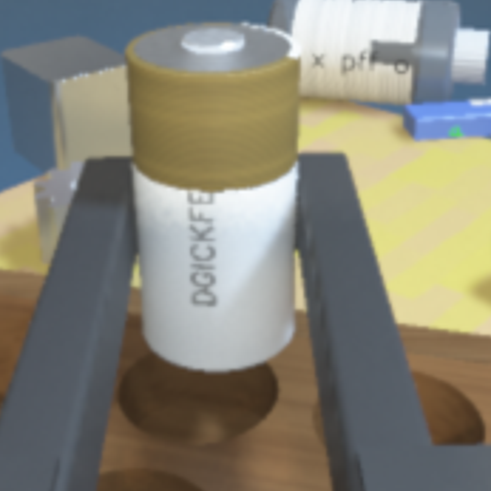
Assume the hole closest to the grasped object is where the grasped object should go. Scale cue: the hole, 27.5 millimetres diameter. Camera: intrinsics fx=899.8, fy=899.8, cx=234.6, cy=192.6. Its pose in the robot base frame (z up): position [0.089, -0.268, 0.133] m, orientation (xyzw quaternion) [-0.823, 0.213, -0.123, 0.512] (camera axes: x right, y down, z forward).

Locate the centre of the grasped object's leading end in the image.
(218, 325)
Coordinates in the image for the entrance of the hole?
(198, 388)
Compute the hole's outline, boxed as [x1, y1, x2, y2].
[117, 340, 278, 443]
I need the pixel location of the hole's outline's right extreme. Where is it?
(278, 384)
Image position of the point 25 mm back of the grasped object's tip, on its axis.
(216, 196)
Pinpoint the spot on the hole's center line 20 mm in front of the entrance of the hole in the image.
(194, 288)
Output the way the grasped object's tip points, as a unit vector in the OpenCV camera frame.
[0.01, 0.90, 0.45]
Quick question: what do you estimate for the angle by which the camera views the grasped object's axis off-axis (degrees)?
55
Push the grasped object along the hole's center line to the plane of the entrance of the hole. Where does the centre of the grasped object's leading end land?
(219, 364)
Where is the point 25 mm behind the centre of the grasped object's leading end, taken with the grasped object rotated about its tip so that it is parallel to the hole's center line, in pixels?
(214, 196)
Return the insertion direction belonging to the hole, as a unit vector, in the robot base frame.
[0.00, 0.00, -1.00]
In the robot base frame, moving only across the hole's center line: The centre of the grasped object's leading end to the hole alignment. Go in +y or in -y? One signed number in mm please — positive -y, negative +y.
4.0
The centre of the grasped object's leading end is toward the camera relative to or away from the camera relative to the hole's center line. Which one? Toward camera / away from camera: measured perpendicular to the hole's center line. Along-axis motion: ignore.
Away
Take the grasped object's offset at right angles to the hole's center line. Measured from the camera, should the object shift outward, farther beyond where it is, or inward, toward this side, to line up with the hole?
Inward
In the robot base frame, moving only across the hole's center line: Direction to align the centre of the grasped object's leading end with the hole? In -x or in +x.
-x
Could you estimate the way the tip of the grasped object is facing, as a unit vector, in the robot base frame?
[-0.01, 0.00, -1.00]
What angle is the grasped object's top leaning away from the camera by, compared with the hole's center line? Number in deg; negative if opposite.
0
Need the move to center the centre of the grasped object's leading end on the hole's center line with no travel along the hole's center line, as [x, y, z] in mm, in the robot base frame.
[-6.2, -4.0, 0.0]
